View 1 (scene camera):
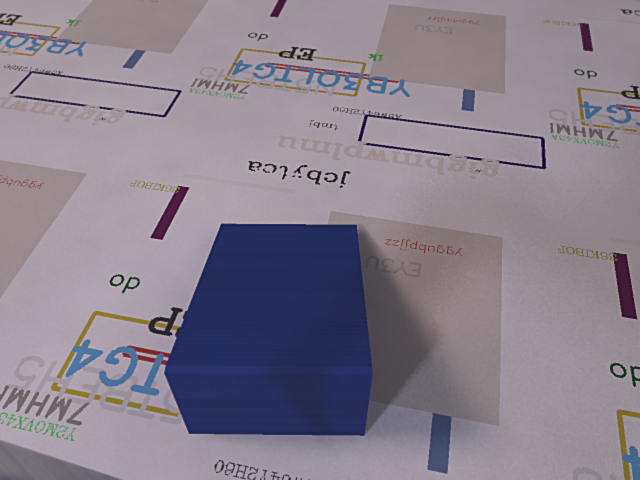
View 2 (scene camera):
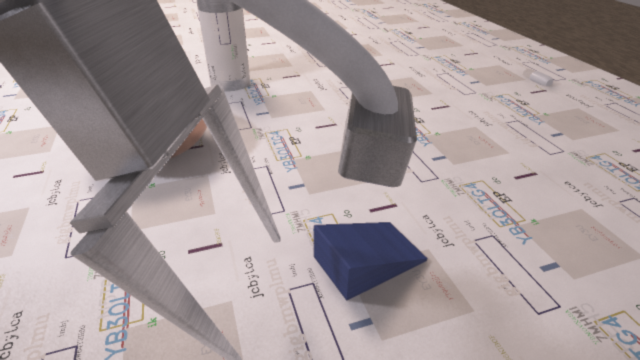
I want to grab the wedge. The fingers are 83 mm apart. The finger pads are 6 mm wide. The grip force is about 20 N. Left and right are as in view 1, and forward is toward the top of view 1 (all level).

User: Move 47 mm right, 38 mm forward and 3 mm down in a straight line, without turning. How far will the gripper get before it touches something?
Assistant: All the way
